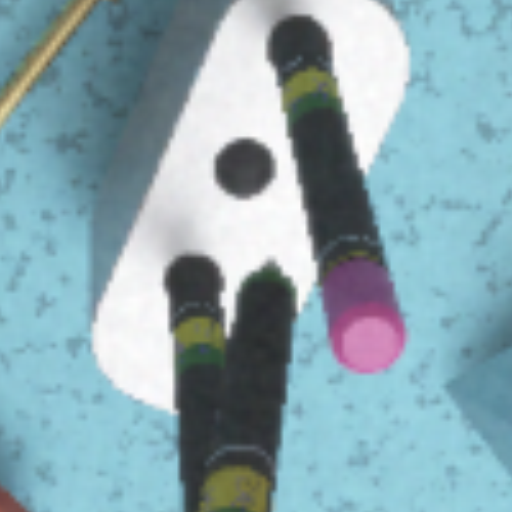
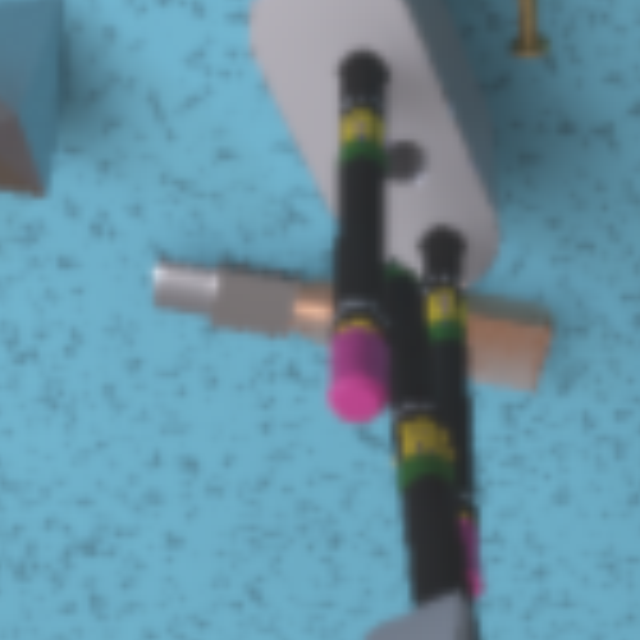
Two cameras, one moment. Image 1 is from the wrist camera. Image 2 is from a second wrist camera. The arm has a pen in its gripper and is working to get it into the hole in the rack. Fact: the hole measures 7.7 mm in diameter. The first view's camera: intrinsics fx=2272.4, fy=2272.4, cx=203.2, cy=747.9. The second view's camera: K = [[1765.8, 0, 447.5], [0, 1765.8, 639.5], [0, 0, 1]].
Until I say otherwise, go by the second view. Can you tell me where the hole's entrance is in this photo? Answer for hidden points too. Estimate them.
[404, 163]

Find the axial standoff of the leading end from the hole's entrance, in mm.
27.9 mm

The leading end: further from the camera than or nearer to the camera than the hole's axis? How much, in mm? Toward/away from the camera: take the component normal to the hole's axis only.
further, 0.7 mm

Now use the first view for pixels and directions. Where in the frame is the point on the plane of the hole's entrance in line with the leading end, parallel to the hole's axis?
[258, 174]

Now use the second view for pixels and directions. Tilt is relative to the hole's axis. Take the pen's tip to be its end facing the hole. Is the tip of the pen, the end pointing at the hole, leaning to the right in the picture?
No

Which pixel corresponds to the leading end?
[393, 258]

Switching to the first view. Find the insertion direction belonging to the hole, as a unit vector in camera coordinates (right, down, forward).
[-0.04, -0.57, 0.82]

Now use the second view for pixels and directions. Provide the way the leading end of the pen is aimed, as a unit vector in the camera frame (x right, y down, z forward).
[-0.09, -0.60, 0.80]

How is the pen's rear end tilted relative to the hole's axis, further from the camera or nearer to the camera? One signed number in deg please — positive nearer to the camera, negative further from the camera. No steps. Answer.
7

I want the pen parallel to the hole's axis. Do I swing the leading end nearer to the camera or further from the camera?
nearer

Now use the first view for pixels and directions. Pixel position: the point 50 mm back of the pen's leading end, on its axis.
[242, 469]

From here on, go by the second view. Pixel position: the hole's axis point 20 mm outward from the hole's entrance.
[405, 227]

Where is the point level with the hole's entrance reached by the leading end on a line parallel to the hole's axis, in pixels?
[393, 167]

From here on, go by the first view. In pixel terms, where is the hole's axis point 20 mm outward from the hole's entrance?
[253, 227]

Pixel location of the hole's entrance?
[244, 168]

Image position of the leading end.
[272, 258]

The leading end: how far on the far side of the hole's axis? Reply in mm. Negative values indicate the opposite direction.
1.1

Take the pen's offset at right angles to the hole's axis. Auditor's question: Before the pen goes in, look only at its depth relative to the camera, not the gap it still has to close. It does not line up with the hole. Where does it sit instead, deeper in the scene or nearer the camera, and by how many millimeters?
Deeper in the scene, 1.1 mm
